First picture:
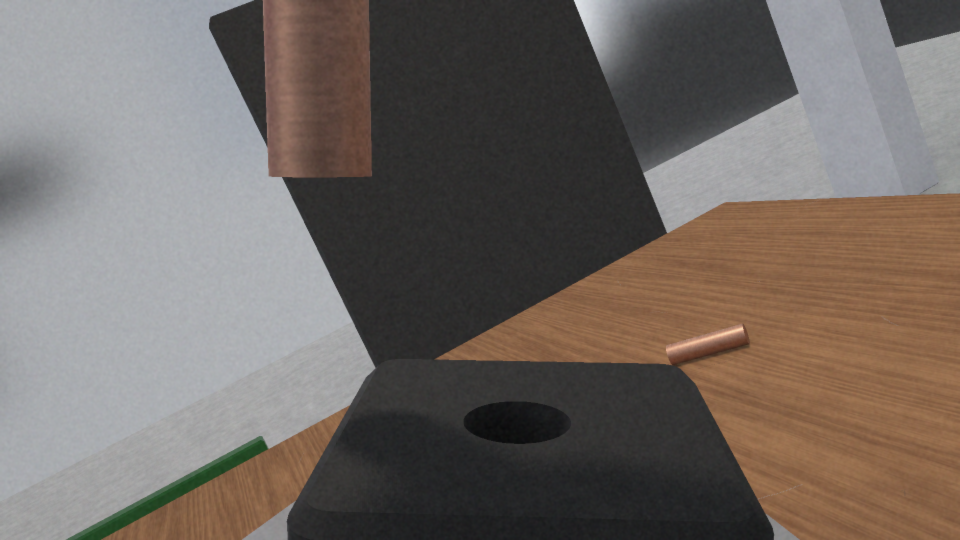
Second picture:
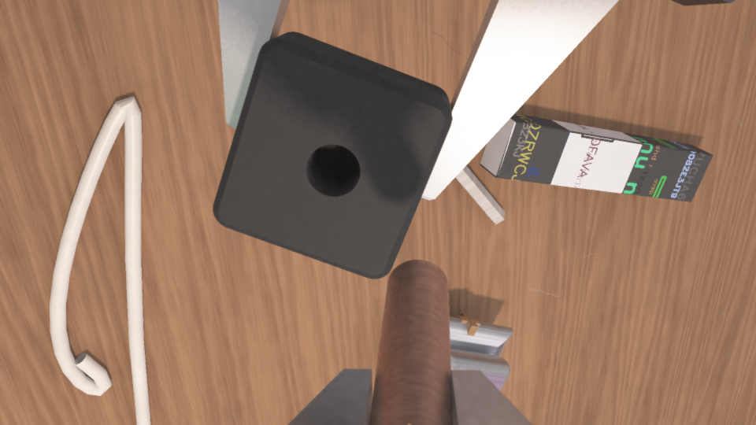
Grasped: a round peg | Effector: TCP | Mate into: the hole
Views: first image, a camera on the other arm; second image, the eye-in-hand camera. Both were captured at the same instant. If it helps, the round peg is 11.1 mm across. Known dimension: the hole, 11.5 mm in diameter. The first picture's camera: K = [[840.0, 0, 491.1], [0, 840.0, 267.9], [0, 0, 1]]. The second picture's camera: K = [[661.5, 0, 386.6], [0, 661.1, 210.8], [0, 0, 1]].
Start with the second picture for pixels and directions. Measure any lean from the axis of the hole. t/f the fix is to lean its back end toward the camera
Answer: true

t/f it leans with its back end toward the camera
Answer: false

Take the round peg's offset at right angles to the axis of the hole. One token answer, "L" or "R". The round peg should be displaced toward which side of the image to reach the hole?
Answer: L

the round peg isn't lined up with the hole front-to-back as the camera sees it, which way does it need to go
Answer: forward, toward the camera
